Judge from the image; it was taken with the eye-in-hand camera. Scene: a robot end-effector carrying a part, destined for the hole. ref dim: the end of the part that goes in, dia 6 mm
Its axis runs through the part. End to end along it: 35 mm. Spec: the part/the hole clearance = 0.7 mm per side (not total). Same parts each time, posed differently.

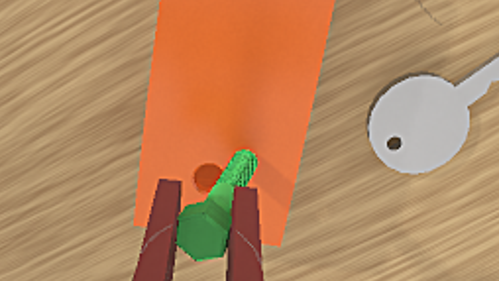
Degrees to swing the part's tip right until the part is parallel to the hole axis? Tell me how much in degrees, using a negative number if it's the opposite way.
-14.2
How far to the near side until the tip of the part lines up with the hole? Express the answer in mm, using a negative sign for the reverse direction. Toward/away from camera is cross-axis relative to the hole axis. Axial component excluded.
-5.3
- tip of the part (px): (245, 161)
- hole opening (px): (209, 179)

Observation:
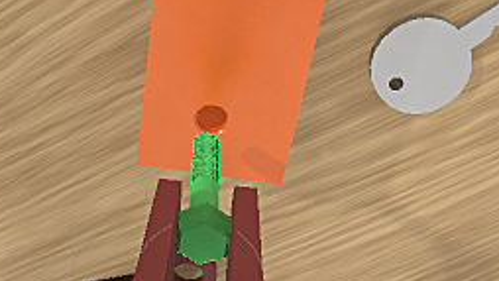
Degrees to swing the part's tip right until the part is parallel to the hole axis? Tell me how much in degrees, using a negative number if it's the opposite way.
2.2
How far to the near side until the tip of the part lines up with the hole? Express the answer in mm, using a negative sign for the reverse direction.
1.7
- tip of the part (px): (206, 142)
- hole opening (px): (211, 120)

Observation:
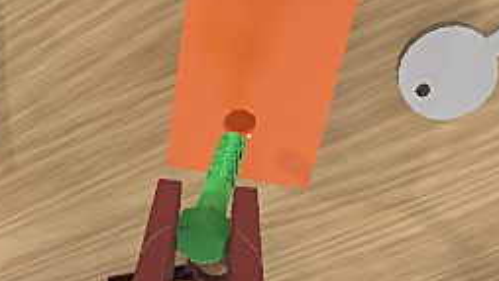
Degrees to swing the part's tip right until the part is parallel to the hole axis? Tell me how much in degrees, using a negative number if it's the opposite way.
-6.1
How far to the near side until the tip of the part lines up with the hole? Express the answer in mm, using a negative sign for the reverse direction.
-0.6
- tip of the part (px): (232, 142)
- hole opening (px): (240, 124)

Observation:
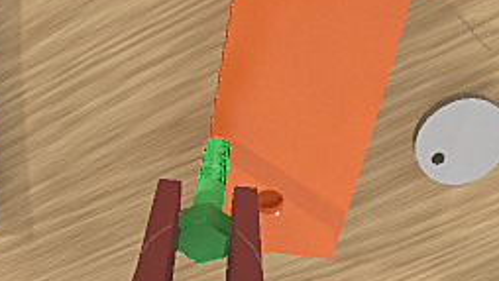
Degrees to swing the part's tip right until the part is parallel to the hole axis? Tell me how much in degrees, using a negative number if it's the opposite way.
-2.1
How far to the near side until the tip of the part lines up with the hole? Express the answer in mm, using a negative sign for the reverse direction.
-17.2
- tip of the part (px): (217, 147)
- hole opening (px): (268, 203)

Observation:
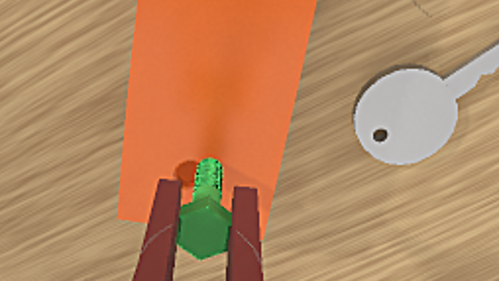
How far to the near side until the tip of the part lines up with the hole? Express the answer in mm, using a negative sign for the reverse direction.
-2.7
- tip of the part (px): (209, 169)
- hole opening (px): (191, 175)

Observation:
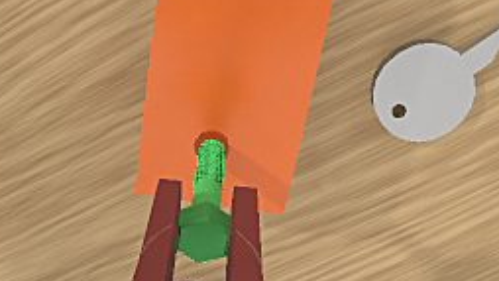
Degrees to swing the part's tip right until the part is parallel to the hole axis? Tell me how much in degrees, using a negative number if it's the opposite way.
-0.3
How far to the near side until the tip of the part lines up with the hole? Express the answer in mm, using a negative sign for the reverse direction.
-0.1
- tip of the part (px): (211, 150)
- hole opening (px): (212, 147)

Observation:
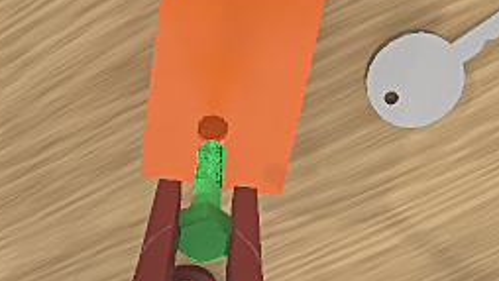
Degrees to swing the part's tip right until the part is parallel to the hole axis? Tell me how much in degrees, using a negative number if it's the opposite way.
0.0
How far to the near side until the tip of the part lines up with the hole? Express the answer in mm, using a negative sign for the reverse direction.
0.0
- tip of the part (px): (211, 150)
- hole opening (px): (213, 130)

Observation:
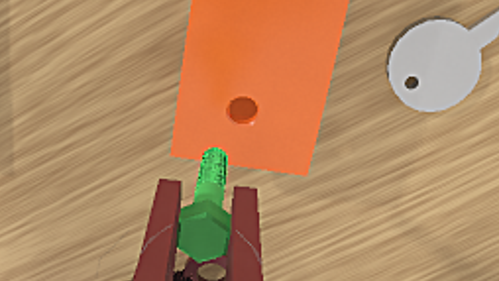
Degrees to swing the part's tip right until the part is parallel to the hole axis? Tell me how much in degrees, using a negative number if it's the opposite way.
-1.6
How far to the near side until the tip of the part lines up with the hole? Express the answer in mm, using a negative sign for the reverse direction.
4.2
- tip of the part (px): (214, 158)
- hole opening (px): (243, 111)
